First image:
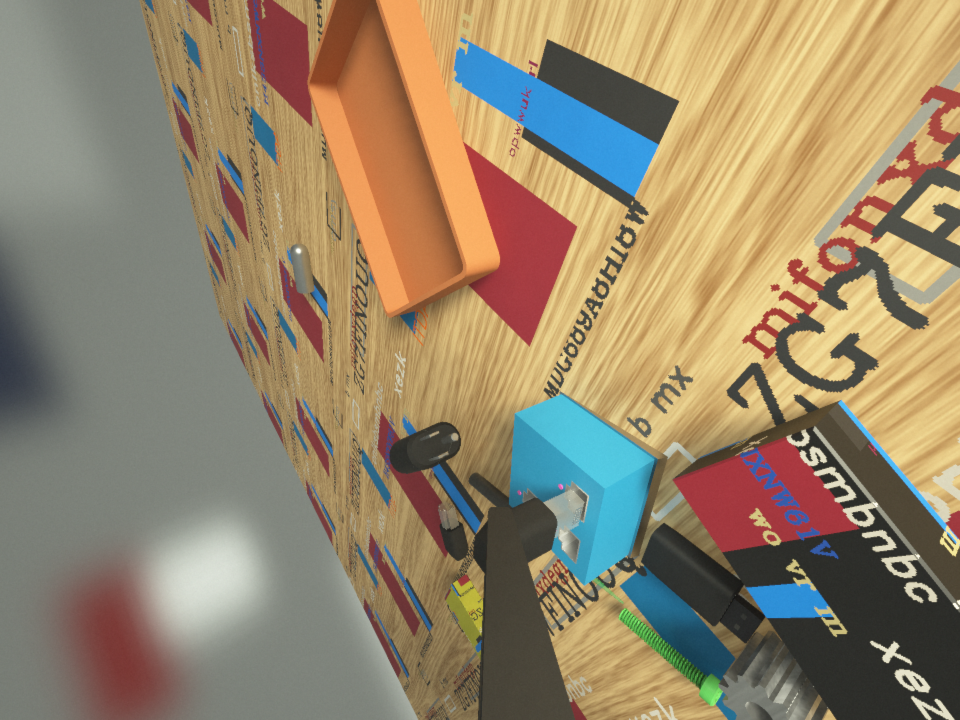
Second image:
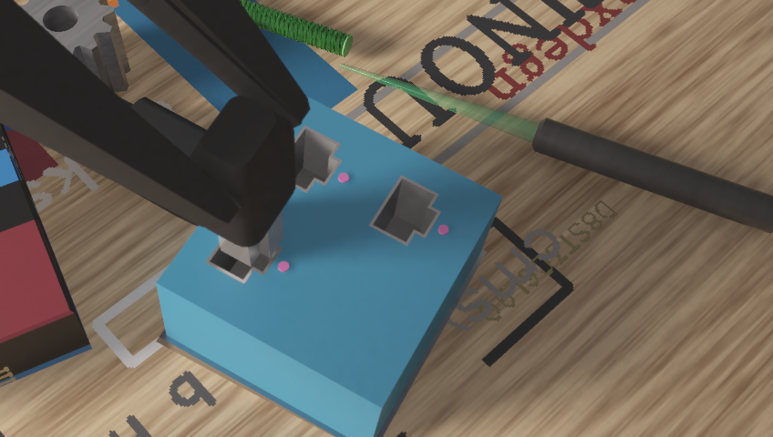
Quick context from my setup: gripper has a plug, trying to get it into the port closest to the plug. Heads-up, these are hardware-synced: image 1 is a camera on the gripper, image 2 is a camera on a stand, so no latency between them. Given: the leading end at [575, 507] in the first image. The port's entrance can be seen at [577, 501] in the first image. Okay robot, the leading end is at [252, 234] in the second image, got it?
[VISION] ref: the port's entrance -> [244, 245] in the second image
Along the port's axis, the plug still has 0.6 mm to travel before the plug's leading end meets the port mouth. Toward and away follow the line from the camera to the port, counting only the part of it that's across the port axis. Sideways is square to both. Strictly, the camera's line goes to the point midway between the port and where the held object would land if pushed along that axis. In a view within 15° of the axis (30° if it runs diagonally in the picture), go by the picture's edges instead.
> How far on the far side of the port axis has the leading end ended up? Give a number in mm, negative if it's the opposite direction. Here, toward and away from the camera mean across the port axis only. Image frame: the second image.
2.0
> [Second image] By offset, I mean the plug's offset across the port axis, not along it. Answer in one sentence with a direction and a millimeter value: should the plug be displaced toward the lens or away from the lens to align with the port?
It should be displaced 2.0 mm toward the lens.
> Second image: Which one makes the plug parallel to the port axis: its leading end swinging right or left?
left
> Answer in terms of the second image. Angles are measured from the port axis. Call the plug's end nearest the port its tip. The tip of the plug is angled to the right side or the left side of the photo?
It is angled to the right side.
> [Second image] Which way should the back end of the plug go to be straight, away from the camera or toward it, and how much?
Away from the camera, 4 degrees.
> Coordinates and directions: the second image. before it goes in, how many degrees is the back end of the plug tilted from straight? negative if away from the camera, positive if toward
+4°
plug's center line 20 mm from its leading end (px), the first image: [532, 529]
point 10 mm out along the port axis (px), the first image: [556, 514]
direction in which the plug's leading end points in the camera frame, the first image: [0.83, -0.19, 0.52]
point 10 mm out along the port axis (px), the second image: [243, 220]
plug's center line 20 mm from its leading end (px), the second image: [246, 188]
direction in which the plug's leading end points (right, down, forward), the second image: [-0.06, 0.42, 0.91]
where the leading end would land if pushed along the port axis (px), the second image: [252, 236]
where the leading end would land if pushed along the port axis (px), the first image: [576, 506]
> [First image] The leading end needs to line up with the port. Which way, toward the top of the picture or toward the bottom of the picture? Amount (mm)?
1.1 mm up
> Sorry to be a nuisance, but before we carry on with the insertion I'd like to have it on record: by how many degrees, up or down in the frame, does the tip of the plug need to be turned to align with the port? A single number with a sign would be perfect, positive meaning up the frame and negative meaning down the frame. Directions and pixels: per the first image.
+3°
